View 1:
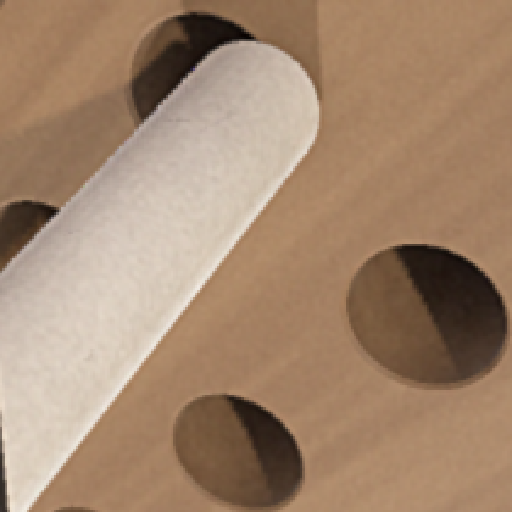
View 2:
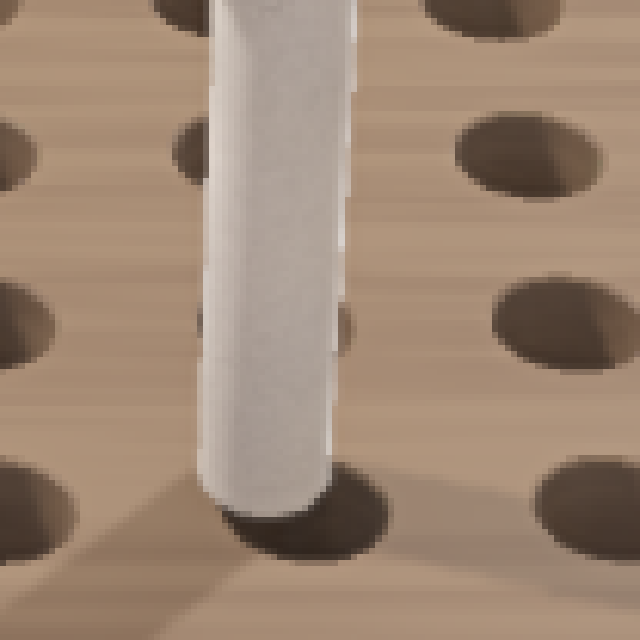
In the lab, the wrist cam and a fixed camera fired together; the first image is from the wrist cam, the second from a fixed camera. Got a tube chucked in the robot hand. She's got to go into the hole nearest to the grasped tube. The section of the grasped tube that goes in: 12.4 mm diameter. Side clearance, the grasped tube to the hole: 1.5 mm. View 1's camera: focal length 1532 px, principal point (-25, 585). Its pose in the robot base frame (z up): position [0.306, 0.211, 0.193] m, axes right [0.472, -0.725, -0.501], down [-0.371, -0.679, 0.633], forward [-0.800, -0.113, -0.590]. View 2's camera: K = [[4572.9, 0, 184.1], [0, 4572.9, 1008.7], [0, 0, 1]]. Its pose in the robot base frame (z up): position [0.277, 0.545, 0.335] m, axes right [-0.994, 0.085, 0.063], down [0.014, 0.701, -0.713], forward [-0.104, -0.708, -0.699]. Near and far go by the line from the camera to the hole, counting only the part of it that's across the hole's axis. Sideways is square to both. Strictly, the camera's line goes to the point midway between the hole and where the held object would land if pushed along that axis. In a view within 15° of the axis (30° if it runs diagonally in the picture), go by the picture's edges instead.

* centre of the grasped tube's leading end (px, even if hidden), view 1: (256, 104)
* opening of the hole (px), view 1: (203, 96)
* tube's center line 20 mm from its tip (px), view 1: (167, 208)
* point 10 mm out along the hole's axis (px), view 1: (156, 147)
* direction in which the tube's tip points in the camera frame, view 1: [0.48, -0.62, 0.62]
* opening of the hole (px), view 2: (306, 508)
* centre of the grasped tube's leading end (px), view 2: (263, 479)
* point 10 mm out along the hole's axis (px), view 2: (315, 422)
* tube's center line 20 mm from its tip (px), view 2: (271, 304)
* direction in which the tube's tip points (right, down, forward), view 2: [-0.02, 0.71, 0.70]
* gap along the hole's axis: 0.4 mm
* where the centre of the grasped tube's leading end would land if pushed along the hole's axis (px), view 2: (263, 482)
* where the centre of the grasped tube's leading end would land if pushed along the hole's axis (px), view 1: (258, 102)

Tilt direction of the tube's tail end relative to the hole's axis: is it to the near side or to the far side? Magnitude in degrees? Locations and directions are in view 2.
0°

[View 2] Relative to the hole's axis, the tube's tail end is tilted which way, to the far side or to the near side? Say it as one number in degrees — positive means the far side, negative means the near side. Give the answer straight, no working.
0

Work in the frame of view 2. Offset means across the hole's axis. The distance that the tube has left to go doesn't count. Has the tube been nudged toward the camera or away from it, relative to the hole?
Away from it

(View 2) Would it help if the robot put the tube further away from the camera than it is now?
No

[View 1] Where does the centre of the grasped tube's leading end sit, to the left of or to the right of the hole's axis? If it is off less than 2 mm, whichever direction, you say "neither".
right

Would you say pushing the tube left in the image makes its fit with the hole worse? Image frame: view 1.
No
